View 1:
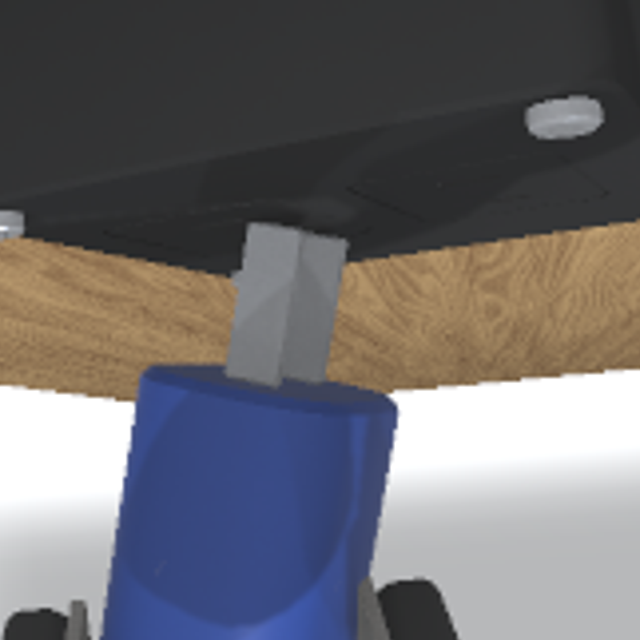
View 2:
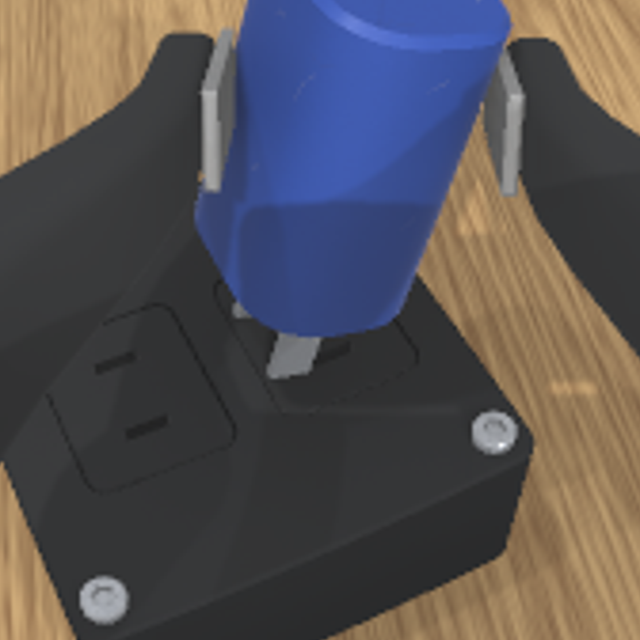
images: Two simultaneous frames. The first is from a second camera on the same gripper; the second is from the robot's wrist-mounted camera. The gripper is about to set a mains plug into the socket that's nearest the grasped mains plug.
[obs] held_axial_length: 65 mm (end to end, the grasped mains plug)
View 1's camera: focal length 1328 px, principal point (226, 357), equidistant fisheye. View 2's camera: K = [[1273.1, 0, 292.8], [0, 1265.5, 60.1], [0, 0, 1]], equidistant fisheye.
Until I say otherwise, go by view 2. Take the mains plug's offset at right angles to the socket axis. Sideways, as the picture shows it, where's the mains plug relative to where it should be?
Too far left
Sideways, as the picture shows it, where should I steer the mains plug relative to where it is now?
Further right
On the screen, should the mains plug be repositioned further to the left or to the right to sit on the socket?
It should be repositioned further to the right.
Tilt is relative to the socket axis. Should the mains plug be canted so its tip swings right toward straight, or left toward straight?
Right
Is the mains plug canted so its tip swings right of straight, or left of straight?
Left
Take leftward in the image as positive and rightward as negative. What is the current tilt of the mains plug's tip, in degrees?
14°
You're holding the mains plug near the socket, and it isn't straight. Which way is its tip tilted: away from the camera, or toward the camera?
toward
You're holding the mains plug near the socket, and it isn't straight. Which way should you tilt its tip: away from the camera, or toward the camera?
away
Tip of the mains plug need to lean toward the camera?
No
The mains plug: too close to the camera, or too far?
Too close
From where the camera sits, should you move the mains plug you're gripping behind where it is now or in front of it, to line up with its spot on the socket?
Behind
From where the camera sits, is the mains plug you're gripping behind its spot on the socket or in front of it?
In front
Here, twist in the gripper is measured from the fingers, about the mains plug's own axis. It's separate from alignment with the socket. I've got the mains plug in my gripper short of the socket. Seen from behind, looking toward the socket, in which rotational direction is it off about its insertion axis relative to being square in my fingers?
Counter-clockwise
